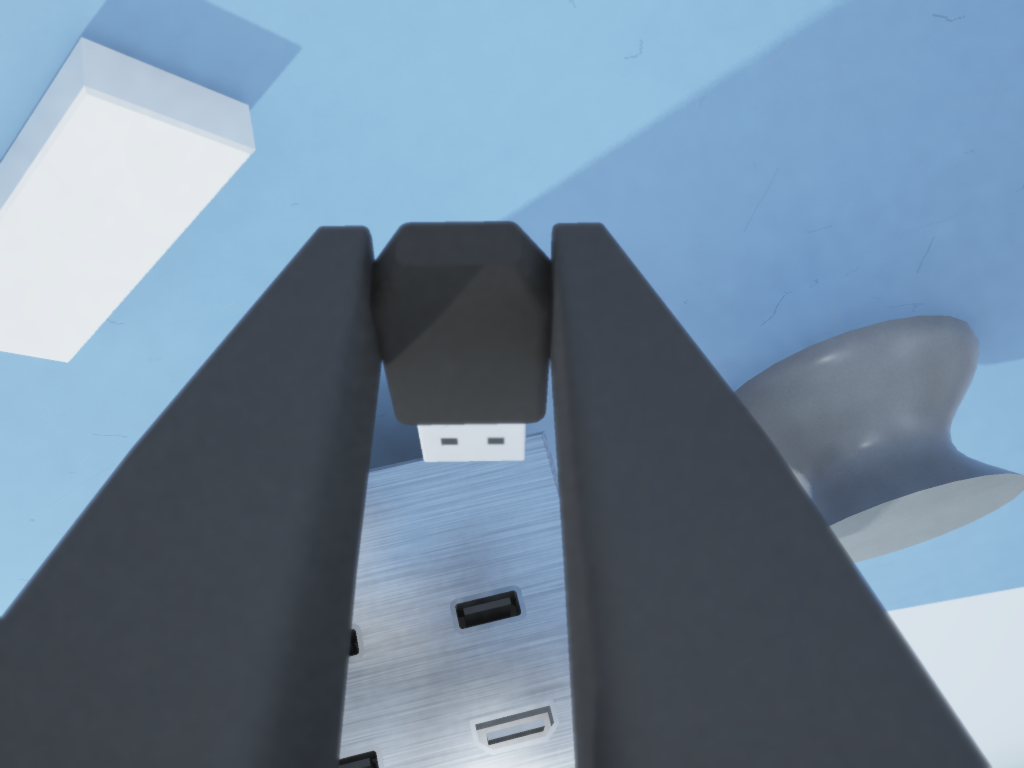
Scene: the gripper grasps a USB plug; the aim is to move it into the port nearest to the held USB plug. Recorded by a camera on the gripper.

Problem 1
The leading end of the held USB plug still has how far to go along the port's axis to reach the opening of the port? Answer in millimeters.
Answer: Unclear when looking along the axis: roughly 70 to 91 mm. A look from the side would settle it.

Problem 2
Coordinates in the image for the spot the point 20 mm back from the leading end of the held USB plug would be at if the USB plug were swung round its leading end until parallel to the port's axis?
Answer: (470, 367)

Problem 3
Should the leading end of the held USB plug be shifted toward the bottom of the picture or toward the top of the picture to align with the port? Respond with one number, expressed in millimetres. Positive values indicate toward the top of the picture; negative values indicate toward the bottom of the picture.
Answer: 1.1

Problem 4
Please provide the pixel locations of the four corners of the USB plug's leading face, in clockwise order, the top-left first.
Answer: (424, 428), (523, 427), (524, 461), (423, 462)

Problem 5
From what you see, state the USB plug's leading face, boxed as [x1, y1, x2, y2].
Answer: [423, 427, 524, 462]

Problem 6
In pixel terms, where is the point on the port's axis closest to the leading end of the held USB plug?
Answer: (481, 436)

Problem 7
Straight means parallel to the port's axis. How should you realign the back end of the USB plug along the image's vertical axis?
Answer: Tilt it down

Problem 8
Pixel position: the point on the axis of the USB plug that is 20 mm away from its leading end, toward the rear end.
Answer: (467, 360)

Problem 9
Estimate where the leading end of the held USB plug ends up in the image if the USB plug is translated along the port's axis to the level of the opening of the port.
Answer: (483, 614)

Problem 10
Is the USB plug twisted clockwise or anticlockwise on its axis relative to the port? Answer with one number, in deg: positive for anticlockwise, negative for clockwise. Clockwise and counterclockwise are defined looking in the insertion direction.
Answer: -13

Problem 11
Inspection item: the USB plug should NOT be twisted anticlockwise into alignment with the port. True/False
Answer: False

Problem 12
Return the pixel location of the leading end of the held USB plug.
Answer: (474, 444)

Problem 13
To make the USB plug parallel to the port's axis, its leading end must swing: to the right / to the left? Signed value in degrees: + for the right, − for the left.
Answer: -1

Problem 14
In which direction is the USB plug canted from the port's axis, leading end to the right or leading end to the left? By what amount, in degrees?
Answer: 1° right

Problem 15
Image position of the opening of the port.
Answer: (488, 609)

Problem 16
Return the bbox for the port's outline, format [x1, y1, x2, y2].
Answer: [454, 589, 521, 629]
